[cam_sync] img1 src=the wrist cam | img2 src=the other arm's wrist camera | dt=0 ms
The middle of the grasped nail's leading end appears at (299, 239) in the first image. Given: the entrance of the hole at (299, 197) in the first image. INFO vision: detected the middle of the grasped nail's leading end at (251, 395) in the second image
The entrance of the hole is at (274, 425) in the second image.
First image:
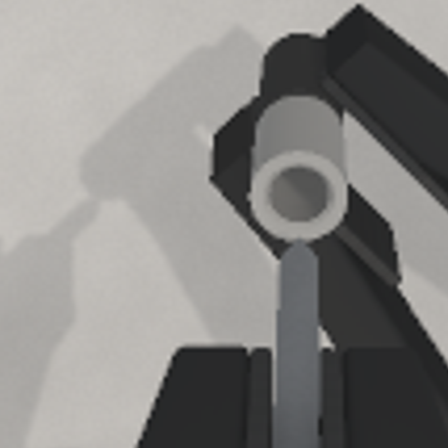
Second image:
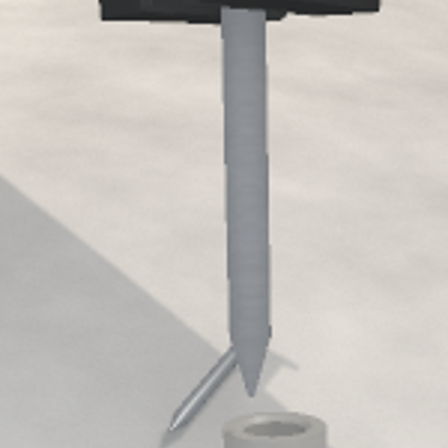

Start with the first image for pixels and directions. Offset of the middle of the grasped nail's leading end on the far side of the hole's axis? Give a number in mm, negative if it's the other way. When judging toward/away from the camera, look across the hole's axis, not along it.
3
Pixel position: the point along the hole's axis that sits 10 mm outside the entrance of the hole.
(298, 236)
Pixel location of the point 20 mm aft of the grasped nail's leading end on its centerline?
(297, 330)
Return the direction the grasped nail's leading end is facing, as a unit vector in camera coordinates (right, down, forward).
[0.01, -0.54, 0.84]
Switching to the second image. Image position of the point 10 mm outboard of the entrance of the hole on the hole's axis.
(273, 329)
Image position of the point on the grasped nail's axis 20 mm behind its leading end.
(247, 191)
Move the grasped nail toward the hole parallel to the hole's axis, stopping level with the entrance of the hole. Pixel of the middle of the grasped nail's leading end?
(252, 433)
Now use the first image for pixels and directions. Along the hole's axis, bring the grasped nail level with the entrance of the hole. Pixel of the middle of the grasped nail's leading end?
(299, 225)
